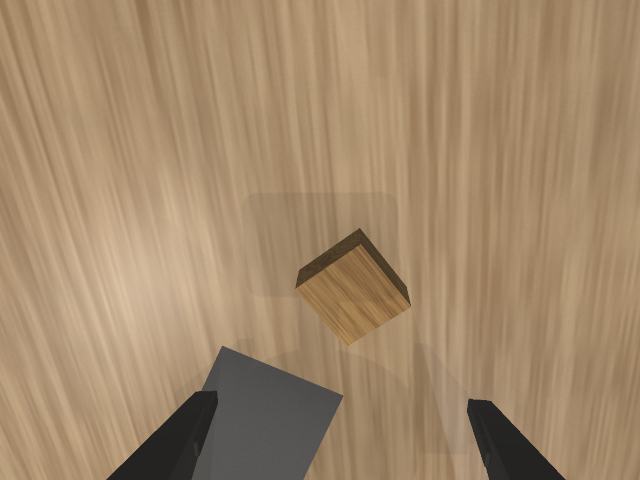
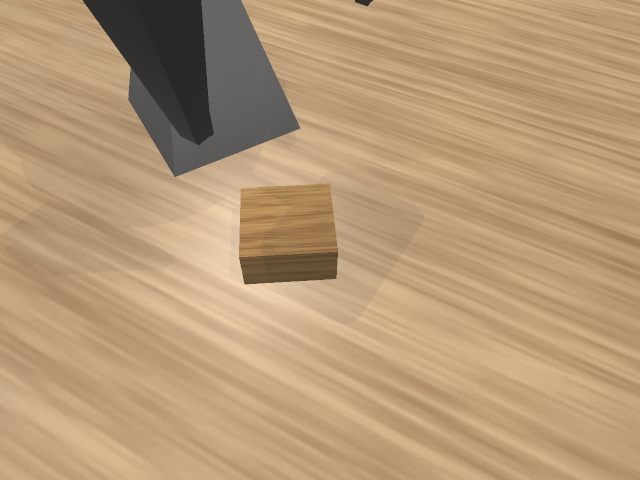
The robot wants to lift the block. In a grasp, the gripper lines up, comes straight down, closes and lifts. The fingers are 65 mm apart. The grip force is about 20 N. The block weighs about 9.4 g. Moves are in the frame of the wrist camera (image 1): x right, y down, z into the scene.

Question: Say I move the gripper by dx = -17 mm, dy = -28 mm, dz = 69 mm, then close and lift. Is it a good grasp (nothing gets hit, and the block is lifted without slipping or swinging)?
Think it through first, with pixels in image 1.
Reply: Open fingertips: [210, 273] and [371, 276]
Their height above the table: 2 mm
Way in: a finger hits the block at [374, 288].
Answer: No

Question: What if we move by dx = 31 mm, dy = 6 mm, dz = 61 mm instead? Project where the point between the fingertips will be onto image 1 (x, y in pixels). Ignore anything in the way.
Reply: [414, 364]

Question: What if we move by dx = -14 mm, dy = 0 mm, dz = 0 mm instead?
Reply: [287, 400]
